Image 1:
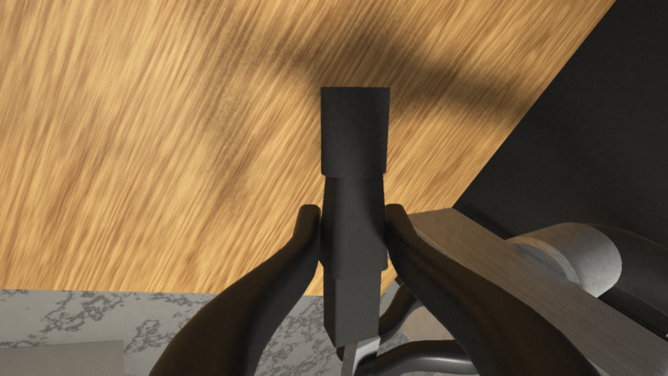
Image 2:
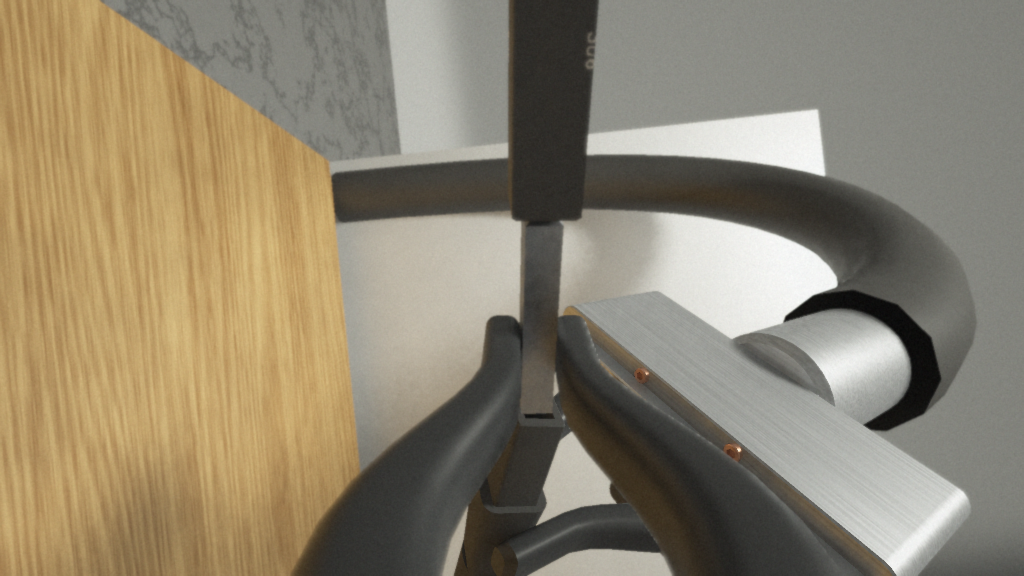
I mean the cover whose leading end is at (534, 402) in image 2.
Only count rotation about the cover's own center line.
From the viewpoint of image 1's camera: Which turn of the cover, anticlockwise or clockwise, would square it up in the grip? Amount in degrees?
Clockwise, 21 degrees
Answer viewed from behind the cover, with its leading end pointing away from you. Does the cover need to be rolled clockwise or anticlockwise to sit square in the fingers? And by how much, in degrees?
Clockwise, 21 degrees
